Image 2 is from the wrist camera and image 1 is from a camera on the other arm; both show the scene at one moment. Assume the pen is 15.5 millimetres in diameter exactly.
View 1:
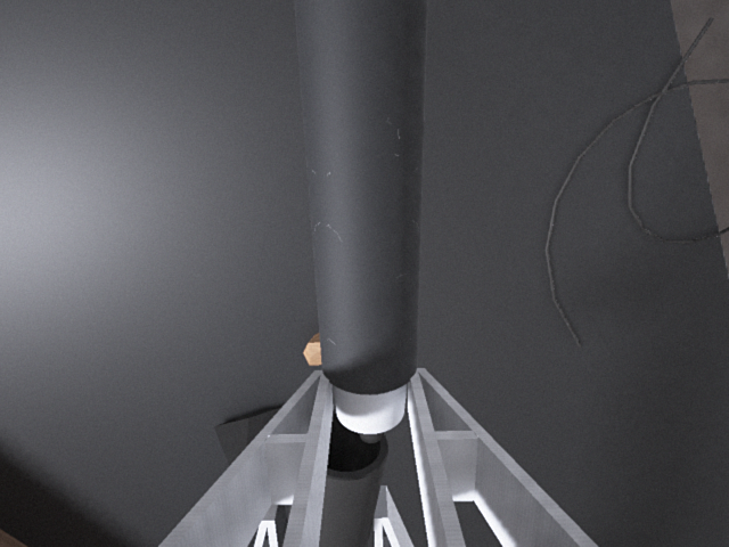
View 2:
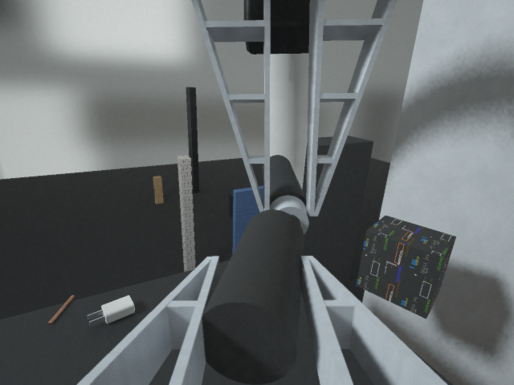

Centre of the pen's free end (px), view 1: (371, 435)
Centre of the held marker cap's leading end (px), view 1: (343, 440)
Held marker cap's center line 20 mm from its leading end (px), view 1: (332, 504)
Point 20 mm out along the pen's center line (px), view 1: (372, 501)
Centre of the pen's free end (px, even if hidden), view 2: (291, 232)
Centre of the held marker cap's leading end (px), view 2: (274, 236)
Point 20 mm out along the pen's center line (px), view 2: (299, 263)
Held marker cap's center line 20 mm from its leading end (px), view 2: (265, 268)
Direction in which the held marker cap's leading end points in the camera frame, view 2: [0.18, -0.31, 0.93]
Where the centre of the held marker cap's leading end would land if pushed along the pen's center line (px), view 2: (274, 234)
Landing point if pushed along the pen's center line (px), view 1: (342, 433)

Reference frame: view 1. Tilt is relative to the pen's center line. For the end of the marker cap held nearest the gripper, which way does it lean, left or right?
left

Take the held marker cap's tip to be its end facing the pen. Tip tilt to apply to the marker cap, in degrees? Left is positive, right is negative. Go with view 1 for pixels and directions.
+9.6°

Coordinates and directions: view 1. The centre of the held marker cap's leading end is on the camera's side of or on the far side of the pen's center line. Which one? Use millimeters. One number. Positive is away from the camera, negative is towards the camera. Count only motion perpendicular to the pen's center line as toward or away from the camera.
0.8
